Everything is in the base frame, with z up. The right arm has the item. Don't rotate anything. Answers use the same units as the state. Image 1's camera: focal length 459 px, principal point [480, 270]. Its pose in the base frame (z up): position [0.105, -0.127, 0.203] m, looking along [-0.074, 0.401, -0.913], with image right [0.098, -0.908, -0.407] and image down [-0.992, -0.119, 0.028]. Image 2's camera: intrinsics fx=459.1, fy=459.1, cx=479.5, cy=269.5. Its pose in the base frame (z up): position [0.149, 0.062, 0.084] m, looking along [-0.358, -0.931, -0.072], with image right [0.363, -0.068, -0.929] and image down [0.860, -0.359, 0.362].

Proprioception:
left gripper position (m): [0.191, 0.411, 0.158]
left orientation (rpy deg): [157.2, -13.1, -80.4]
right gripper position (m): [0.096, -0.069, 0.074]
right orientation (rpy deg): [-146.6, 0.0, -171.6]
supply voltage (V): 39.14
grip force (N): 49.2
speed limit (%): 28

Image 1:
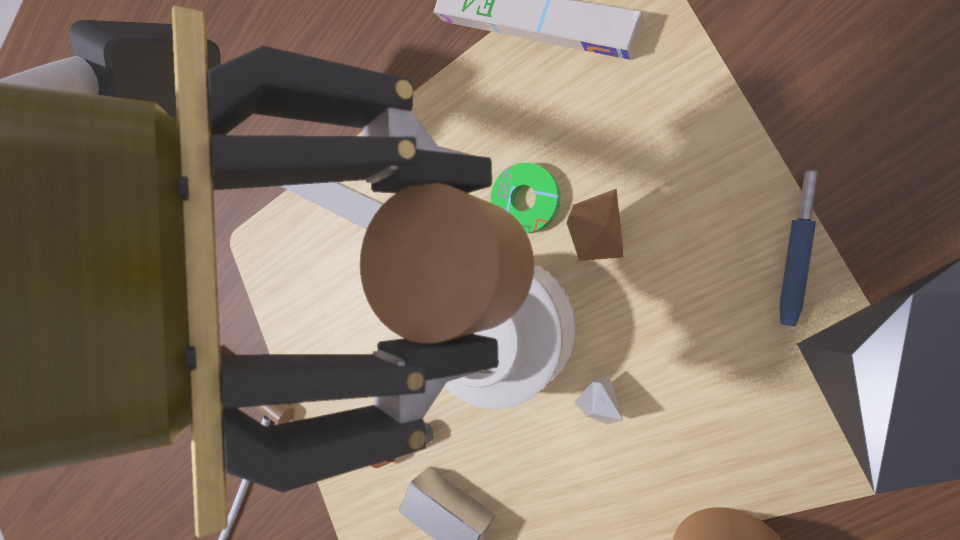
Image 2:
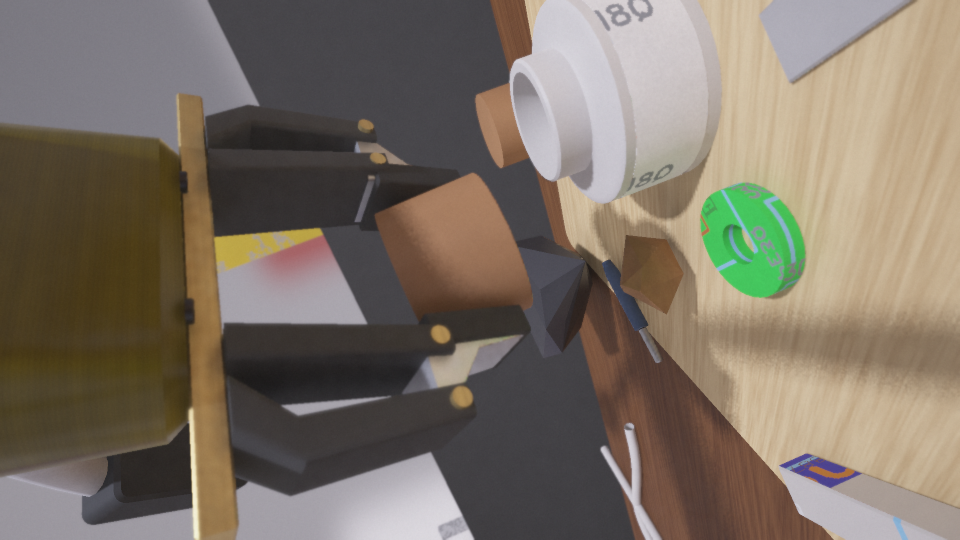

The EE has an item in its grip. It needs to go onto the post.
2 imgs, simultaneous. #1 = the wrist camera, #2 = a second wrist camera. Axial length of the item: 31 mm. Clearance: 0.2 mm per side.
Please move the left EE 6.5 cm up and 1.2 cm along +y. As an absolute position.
[0.191, 0.423, 0.223]
